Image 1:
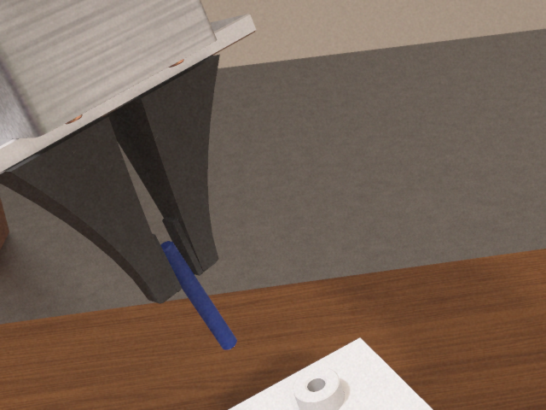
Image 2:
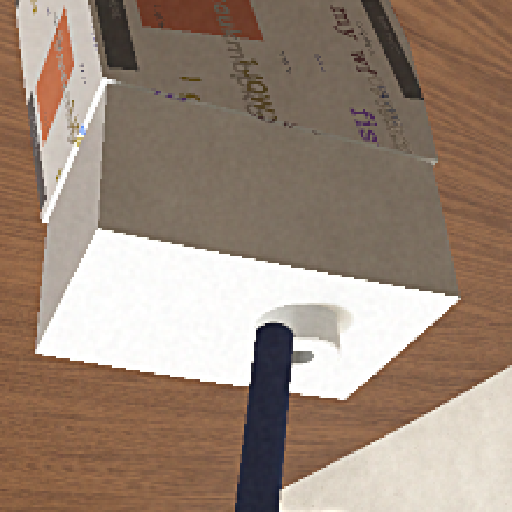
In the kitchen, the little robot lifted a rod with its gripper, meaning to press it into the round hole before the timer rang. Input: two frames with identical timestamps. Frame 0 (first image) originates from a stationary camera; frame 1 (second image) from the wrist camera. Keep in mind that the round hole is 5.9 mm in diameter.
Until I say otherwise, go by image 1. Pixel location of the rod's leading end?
(230, 344)
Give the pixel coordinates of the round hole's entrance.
(315, 383)
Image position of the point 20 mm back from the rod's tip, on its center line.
(201, 302)
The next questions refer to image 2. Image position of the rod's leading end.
(274, 331)
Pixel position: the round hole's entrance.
(299, 360)
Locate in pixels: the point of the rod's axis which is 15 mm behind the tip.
(266, 421)
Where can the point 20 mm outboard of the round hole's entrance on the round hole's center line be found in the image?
(307, 464)
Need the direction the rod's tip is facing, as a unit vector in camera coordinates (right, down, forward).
[0.14, -0.69, 0.71]
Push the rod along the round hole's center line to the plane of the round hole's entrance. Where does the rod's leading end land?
(270, 272)
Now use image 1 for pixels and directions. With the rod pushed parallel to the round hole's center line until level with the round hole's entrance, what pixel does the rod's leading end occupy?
(239, 367)
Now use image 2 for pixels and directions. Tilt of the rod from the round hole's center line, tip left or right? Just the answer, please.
right
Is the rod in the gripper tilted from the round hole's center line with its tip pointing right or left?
right
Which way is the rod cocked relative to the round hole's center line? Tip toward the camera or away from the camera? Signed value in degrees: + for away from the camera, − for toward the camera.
6
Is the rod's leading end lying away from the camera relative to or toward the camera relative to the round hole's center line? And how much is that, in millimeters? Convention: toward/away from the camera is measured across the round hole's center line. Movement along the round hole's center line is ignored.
30.3 mm toward
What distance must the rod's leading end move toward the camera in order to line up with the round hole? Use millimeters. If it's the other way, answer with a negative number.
-30.3
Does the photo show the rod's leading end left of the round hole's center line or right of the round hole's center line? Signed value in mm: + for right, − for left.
-3.5
